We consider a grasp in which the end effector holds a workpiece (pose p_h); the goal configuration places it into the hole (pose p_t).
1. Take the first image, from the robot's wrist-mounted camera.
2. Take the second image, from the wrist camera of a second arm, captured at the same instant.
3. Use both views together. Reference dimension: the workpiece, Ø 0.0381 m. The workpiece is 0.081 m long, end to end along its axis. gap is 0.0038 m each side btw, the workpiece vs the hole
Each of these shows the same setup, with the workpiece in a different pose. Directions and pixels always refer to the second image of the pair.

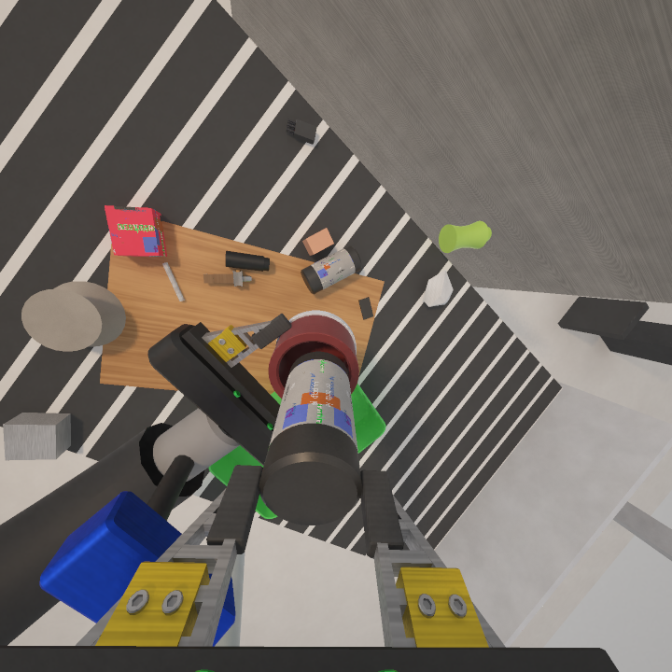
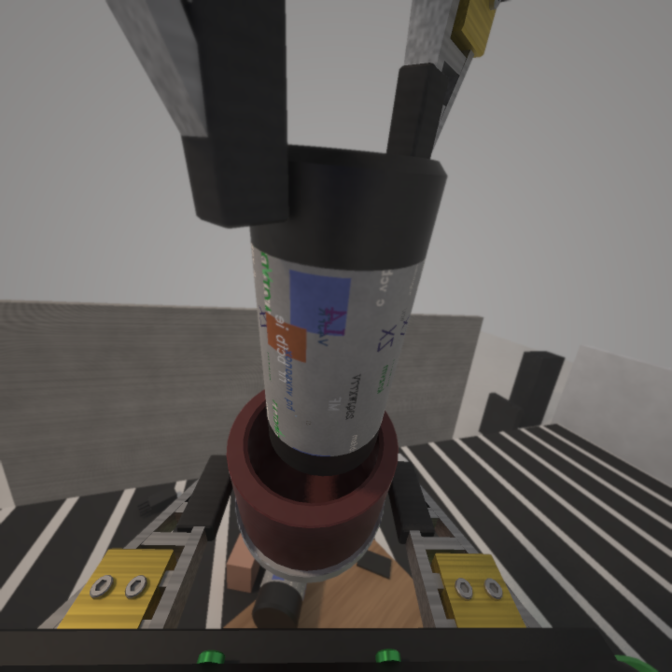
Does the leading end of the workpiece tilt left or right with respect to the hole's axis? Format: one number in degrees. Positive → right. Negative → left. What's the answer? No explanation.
0
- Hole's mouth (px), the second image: [315, 431]
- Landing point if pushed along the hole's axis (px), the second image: [323, 426]

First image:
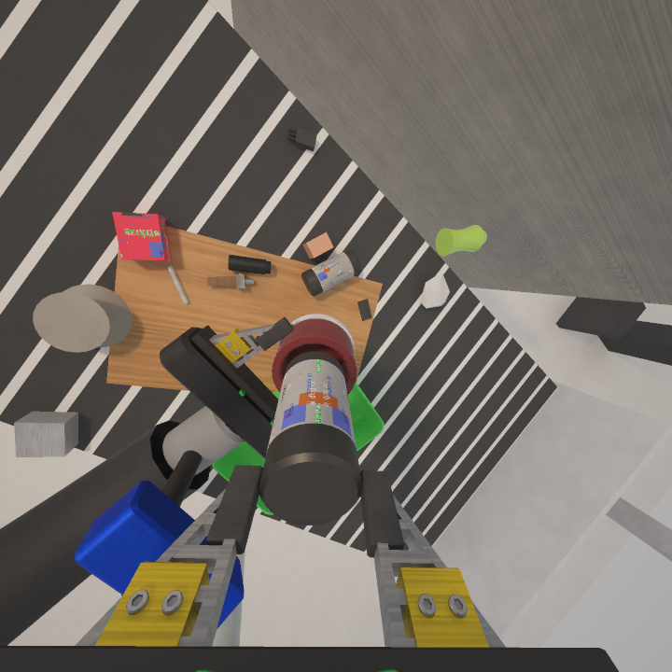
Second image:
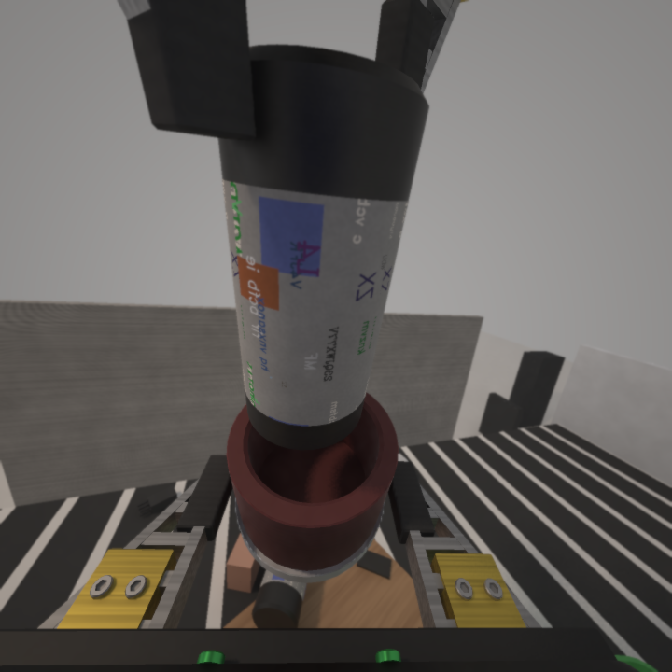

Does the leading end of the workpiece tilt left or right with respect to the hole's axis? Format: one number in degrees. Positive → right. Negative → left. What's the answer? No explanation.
-1
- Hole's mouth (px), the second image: [315, 431]
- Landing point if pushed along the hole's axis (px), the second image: [305, 422]

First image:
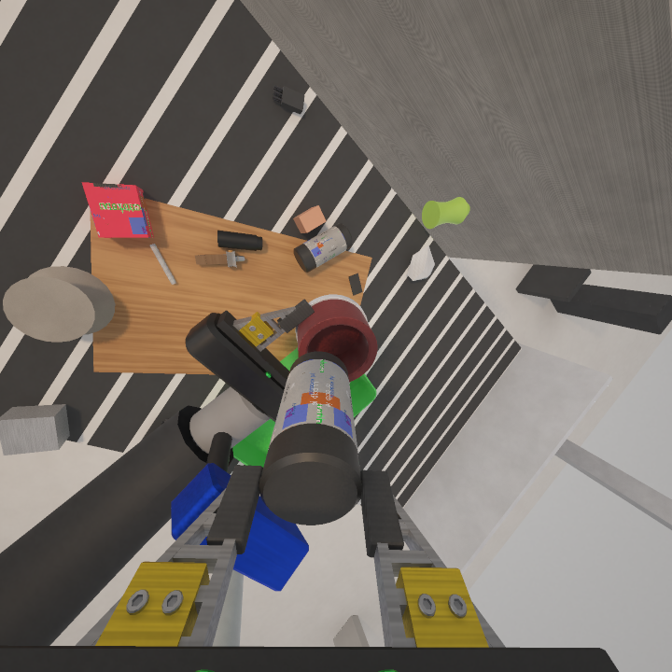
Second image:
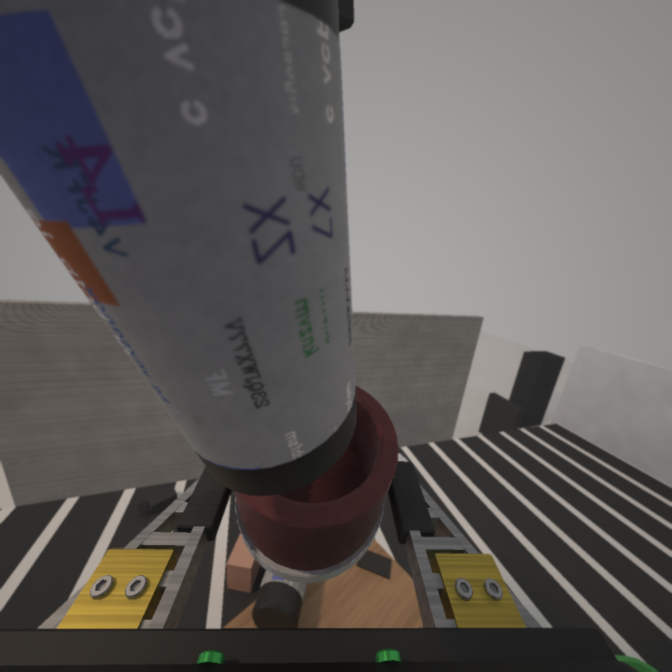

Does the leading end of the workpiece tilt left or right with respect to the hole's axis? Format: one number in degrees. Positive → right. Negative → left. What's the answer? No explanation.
9
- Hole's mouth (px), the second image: [315, 431]
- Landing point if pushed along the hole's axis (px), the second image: [285, 469]

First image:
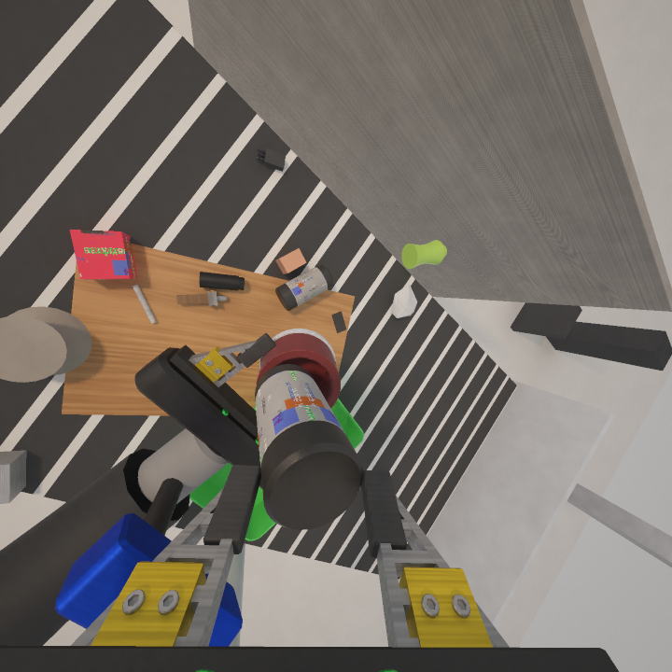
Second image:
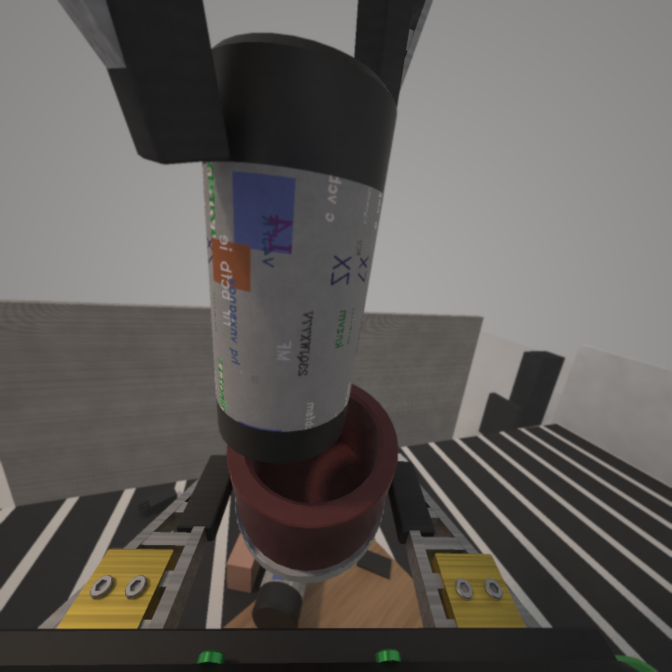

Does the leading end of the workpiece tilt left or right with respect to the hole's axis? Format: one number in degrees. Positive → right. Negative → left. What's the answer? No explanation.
-3
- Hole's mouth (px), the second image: [315, 431]
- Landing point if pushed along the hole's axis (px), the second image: [285, 439]
